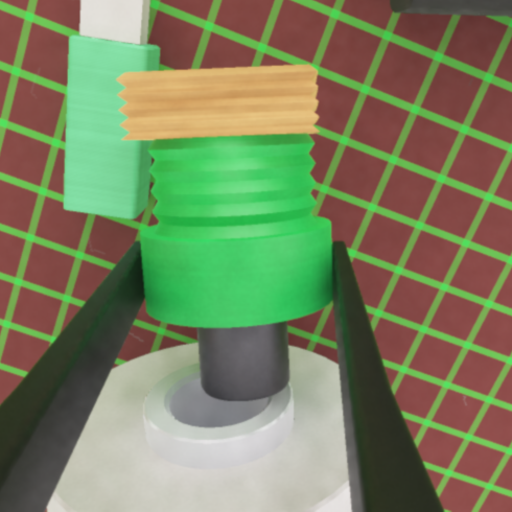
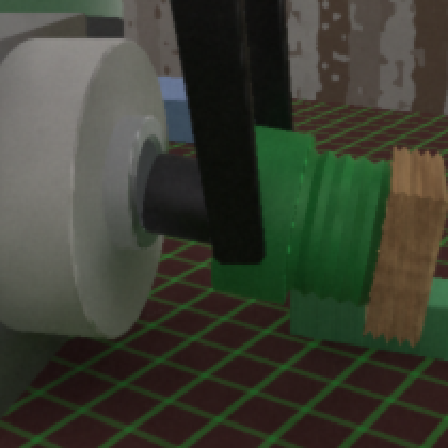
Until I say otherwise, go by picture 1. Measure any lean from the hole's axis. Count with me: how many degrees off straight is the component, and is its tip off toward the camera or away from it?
8.9 degrees, toward the camera.
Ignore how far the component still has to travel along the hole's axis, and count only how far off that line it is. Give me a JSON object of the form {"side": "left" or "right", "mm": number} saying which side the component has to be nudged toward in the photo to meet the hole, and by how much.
{"side": "left", "mm": 5.5}
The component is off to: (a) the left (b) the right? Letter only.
b
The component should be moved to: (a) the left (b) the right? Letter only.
a
